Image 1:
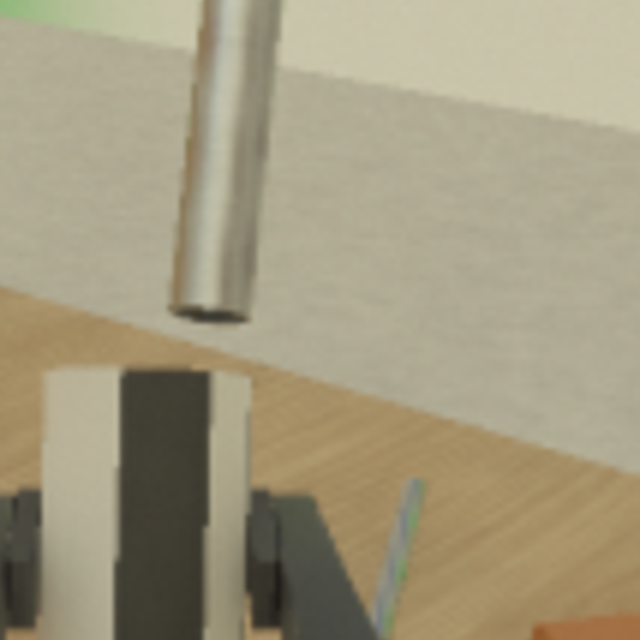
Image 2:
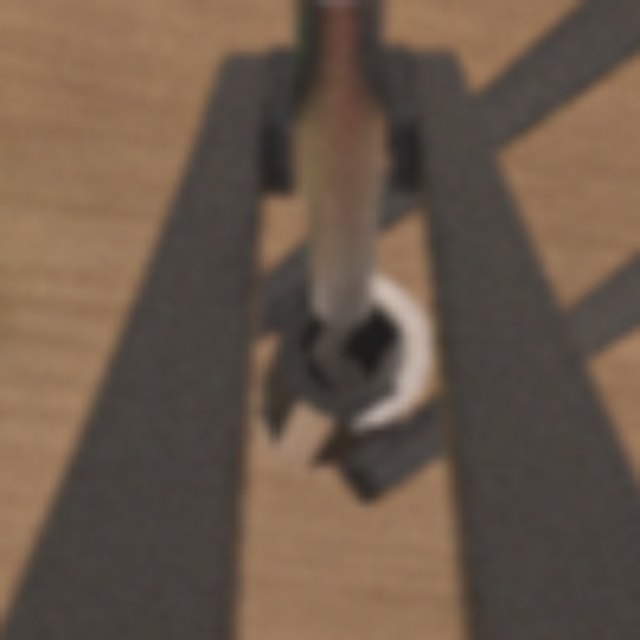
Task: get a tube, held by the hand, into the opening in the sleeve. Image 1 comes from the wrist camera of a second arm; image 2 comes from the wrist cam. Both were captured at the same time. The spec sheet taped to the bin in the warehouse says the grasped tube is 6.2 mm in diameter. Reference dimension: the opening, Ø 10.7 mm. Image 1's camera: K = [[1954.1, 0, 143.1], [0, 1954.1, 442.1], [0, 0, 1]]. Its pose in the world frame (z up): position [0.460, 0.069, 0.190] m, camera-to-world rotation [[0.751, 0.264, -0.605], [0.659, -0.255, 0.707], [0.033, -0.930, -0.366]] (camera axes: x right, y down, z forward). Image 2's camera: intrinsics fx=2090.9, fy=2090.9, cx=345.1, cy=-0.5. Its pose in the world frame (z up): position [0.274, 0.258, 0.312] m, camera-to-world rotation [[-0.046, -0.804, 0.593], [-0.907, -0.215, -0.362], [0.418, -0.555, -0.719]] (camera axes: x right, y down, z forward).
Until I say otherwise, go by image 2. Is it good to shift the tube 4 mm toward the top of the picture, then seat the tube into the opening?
No. That move goes the wrong way. Tilt the tube's back end 6° to the right, pivoting on its tip. Shift the tube 4 mm toward the bottom of the picture. Then slide it straight in.
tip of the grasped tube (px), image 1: (209, 315)
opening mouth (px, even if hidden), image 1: (149, 376)
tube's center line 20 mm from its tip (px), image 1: (236, 56)
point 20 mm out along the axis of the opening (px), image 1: (157, 111)
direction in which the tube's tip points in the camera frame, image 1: [-0.11, 0.98, -0.14]
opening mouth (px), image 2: (354, 347)
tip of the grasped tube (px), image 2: (344, 295)
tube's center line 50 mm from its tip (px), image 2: (341, 146)
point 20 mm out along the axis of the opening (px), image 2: (379, 304)
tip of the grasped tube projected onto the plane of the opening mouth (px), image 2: (339, 305)
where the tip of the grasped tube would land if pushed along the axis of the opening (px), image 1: (207, 376)
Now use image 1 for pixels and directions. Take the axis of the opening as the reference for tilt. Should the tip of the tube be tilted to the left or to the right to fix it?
The tip should be tilted to the right.
